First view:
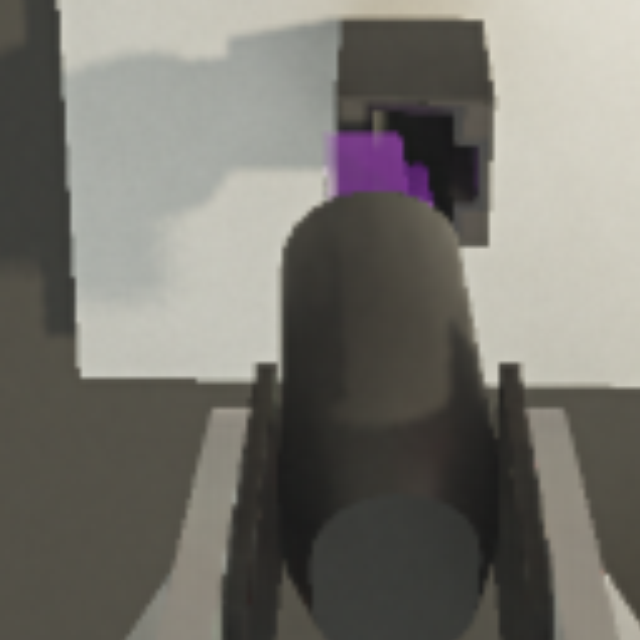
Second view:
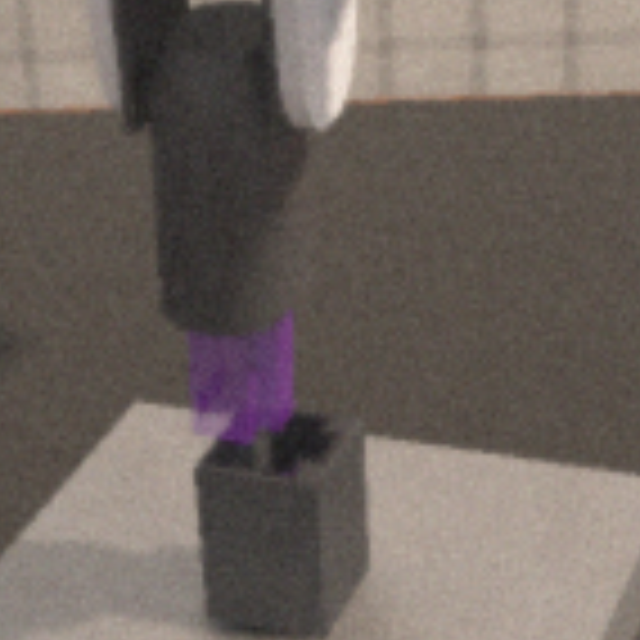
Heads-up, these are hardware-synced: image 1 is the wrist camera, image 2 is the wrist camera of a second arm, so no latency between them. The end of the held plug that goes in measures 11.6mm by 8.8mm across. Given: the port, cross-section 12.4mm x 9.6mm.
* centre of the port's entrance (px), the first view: [413, 174]
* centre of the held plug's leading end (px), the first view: [363, 189]
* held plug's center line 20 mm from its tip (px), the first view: [374, 325]
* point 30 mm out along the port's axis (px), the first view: [419, 365]
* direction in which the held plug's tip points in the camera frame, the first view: [-0.06, -0.39, 0.92]
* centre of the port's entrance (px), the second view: [279, 440]
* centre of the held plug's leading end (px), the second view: [239, 412]
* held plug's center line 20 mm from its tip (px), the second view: [233, 254]
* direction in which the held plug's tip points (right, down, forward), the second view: [0.06, 0.83, 0.55]
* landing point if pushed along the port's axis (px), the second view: [241, 435]
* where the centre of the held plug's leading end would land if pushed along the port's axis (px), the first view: [363, 174]
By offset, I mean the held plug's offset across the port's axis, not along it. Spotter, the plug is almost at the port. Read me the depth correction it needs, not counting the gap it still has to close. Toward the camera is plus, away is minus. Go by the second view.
+1.7 mm
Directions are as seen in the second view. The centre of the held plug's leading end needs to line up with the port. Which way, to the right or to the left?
right
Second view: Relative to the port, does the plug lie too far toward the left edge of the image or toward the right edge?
It lies too far toward the left edge.
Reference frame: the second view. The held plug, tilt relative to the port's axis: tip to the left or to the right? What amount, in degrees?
2° left
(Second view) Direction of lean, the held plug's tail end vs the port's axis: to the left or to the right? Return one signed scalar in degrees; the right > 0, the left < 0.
2
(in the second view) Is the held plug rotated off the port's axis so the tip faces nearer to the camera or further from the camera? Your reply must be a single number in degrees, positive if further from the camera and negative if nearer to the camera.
4
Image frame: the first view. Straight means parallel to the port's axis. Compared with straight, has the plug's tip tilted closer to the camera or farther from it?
Closer to the camera.
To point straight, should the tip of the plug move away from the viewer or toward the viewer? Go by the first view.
away
